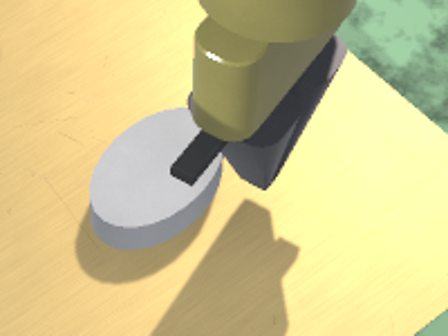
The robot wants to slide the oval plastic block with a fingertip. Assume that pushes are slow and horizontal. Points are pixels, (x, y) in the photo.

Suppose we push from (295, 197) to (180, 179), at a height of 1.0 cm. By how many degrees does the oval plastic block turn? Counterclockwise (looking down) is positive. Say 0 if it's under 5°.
0
